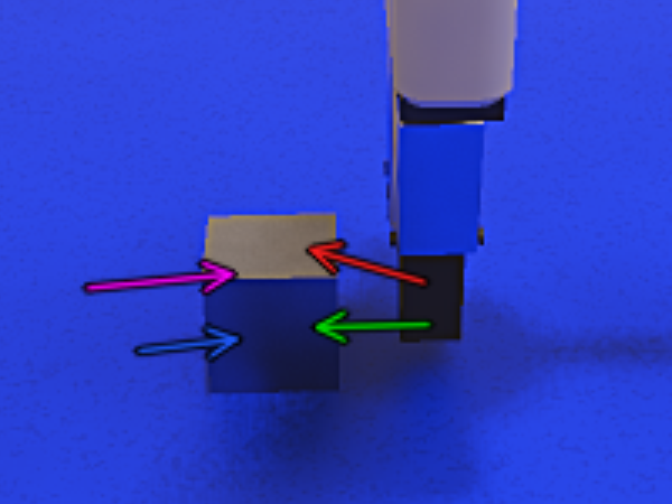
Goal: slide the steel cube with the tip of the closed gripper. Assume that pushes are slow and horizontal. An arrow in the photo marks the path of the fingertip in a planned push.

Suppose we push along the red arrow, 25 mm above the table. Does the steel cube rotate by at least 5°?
Yes
